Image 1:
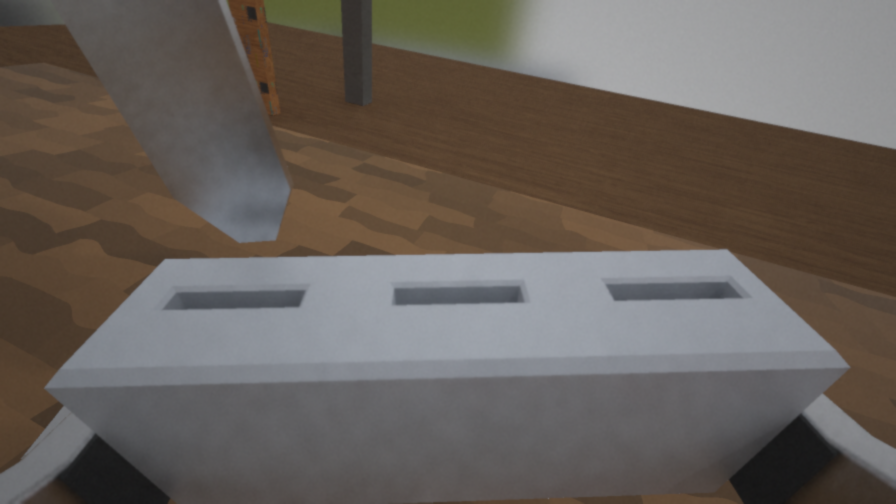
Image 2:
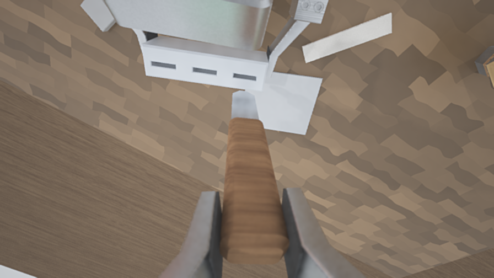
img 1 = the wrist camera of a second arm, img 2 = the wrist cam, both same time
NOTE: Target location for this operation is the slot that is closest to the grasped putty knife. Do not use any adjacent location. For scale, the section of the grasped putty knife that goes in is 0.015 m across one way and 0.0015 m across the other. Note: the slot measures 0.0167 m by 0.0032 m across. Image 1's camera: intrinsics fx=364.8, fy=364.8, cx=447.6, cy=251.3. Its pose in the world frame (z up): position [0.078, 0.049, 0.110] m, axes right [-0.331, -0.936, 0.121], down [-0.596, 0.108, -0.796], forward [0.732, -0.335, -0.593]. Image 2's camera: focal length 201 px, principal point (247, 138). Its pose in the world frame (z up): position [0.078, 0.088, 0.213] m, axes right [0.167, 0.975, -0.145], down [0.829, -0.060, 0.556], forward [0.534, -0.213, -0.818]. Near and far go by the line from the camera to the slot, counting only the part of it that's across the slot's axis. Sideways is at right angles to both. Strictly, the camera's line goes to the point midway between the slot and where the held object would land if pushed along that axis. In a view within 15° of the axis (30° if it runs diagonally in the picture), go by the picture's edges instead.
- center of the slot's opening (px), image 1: (234, 296)
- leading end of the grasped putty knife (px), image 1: (258, 239)
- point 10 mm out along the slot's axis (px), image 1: (202, 229)
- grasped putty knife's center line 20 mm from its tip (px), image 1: (186, 94)
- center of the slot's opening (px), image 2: (244, 77)
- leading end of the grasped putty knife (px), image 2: (243, 91)
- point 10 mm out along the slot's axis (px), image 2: (244, 82)
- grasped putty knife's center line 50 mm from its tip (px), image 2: (245, 125)
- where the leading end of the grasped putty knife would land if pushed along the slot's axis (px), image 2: (243, 90)
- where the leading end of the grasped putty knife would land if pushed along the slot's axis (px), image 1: (262, 250)

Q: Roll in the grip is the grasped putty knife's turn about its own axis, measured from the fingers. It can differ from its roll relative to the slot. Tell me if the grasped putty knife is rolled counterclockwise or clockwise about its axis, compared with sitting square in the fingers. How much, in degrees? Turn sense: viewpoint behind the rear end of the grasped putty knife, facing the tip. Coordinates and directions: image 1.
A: clockwise, 9 deg

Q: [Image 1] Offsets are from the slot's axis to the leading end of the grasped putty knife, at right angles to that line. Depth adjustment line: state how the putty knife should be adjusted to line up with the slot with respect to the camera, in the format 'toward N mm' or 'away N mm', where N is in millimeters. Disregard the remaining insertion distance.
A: toward 8.1 mm

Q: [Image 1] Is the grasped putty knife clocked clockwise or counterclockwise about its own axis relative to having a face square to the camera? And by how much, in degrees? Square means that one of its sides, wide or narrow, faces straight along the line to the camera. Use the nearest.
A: clockwise, 33 deg

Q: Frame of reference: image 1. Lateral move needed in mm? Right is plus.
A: -5.2 mm

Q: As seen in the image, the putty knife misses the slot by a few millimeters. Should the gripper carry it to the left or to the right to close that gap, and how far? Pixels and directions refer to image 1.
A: To the left, 5.2 mm

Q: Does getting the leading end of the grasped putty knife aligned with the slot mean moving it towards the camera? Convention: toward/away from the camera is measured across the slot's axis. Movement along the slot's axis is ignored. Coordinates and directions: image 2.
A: yes

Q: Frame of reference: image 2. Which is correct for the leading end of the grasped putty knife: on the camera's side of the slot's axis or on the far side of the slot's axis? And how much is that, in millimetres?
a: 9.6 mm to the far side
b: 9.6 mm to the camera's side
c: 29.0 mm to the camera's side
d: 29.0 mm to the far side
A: a

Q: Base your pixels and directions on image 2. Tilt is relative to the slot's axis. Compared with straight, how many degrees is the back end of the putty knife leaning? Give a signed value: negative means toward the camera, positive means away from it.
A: -3°

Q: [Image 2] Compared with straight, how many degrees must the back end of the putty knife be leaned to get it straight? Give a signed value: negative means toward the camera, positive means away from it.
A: +3°
